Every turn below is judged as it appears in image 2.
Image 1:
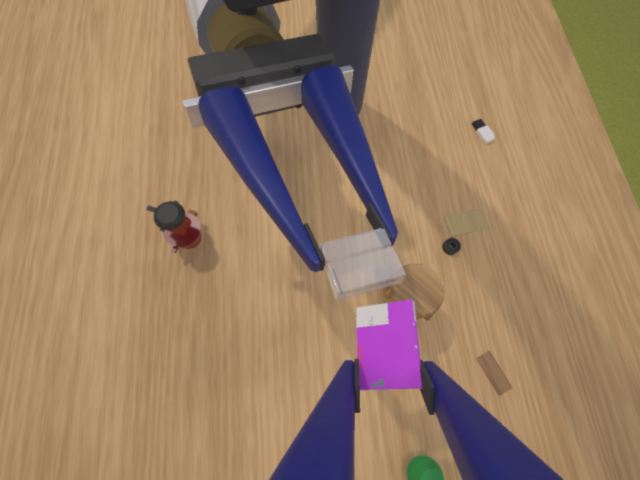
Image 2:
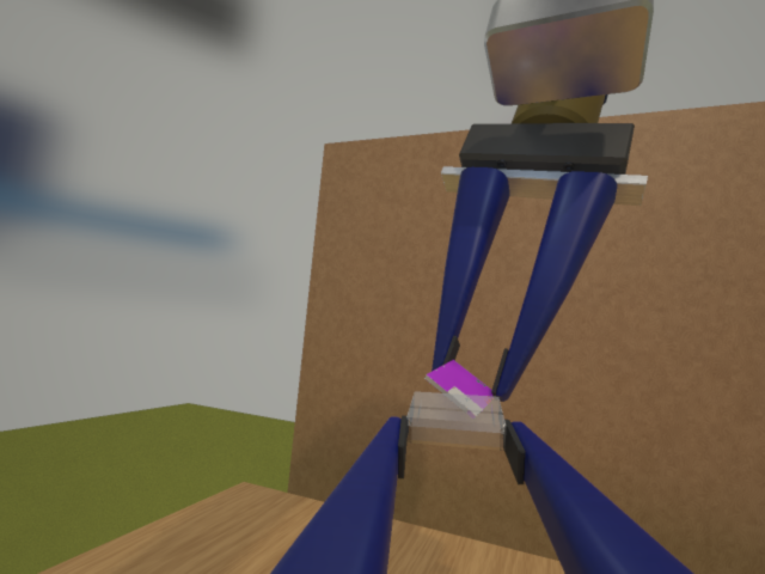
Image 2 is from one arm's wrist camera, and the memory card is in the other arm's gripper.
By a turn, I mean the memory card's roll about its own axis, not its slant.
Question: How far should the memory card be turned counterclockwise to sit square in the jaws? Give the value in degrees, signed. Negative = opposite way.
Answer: 24
